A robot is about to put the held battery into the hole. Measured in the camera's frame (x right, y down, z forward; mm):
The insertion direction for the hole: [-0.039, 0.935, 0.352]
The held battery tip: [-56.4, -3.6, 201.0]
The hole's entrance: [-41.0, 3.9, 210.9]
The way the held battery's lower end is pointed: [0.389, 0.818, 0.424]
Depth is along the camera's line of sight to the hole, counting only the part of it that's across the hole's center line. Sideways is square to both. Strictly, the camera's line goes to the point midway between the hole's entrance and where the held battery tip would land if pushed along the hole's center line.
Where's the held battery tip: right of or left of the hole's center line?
left
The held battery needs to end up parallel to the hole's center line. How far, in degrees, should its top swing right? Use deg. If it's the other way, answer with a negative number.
26
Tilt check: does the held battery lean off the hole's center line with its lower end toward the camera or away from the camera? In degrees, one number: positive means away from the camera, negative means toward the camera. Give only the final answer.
1
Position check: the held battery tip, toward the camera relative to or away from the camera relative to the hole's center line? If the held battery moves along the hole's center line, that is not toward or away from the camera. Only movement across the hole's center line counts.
toward
